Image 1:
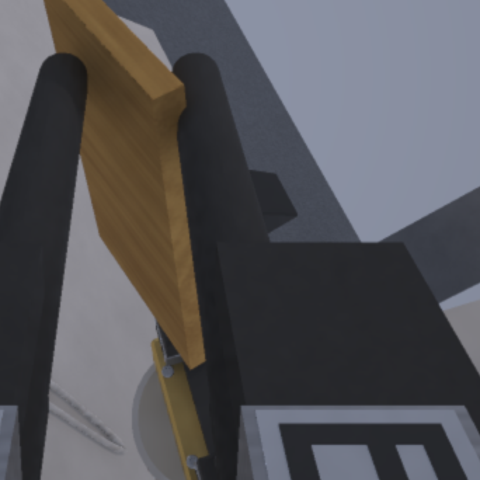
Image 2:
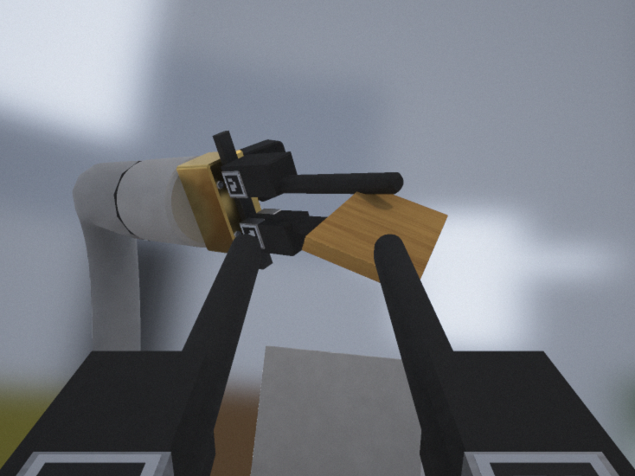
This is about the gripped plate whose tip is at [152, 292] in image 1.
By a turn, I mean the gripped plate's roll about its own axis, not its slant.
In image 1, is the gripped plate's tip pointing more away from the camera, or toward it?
Away
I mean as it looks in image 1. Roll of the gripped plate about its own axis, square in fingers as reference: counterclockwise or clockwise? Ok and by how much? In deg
Counterclockwise, 29°
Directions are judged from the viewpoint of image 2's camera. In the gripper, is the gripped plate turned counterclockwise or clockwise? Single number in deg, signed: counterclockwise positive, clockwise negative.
-29
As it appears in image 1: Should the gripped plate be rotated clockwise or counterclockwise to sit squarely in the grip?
Clockwise
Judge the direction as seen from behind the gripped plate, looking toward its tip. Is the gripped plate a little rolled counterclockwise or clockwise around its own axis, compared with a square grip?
Counterclockwise
